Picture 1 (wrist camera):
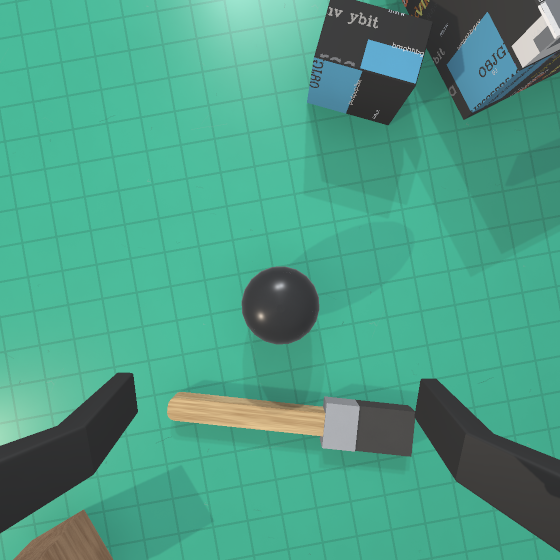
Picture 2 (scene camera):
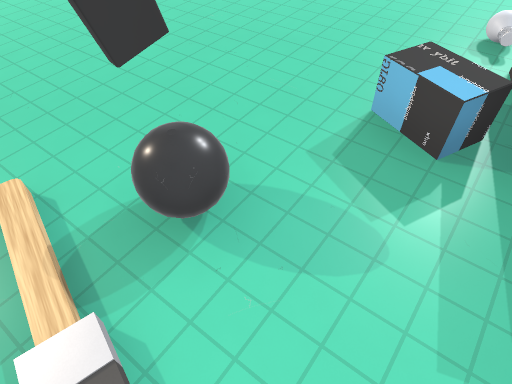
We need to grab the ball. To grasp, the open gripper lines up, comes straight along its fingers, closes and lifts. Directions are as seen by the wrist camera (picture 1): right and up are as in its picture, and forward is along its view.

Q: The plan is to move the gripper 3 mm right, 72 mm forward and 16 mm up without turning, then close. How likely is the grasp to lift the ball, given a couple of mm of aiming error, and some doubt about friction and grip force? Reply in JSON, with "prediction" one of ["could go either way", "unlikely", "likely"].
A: {"prediction": "unlikely"}

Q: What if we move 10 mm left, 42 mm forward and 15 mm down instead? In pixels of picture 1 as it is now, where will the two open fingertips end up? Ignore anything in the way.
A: (158, 389) and (357, 392)

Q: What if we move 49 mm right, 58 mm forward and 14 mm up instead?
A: (272, 328) and (452, 332)

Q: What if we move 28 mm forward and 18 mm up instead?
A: (166, 331) and (388, 335)
